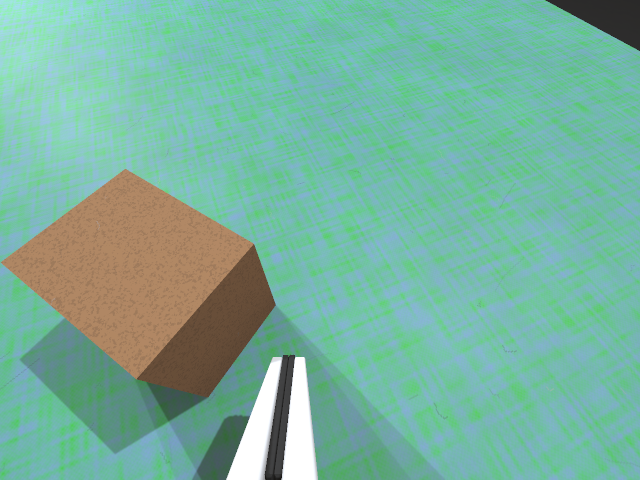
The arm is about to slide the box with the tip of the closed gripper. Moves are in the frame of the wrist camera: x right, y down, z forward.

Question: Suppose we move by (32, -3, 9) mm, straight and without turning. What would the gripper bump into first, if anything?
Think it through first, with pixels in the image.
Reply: Path of the gripper's tip: (289, 370) to (379, 351)
Height above the table: 44 mm to 38 mm
Nothing is in the way.
Answer: Nothing
